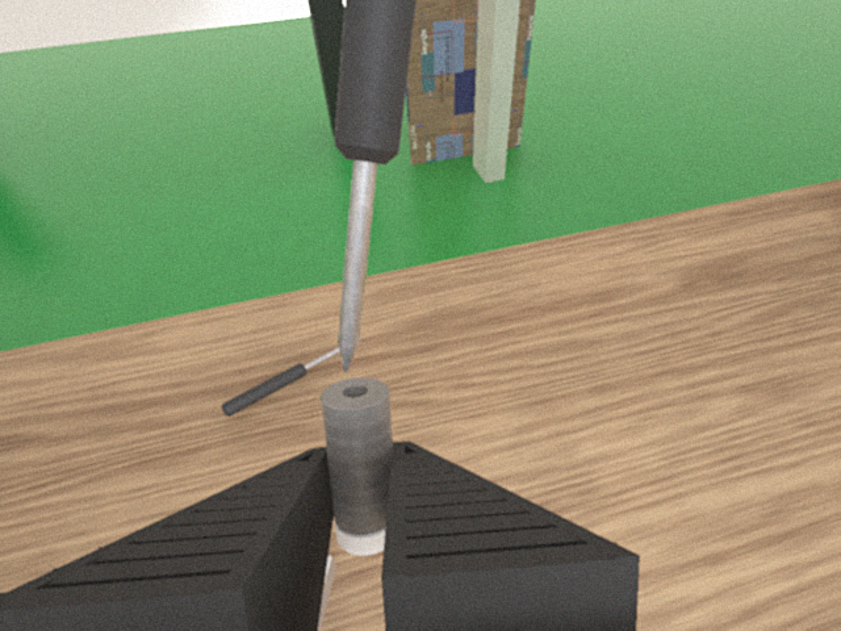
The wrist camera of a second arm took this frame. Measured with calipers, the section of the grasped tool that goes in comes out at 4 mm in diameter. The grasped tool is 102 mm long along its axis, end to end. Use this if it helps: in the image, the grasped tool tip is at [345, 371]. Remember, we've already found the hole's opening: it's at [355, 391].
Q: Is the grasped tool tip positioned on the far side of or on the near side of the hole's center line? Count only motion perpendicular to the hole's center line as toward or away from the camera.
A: far side
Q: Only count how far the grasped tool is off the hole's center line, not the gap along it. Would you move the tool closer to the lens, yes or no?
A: Yes
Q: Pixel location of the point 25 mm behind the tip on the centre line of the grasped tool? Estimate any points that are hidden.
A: [358, 241]
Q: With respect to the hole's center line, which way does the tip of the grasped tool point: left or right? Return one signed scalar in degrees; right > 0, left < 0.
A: -10
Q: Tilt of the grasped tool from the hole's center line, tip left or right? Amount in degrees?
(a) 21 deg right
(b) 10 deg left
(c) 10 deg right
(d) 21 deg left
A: b
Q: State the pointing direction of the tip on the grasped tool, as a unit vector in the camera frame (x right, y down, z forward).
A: [-0.13, 0.95, 0.28]
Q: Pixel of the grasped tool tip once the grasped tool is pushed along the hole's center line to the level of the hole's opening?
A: [347, 388]
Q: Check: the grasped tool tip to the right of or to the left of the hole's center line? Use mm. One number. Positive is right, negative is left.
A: -1.5
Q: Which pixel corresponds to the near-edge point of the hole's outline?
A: [355, 397]
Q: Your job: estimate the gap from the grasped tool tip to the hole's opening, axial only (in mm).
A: 3.5
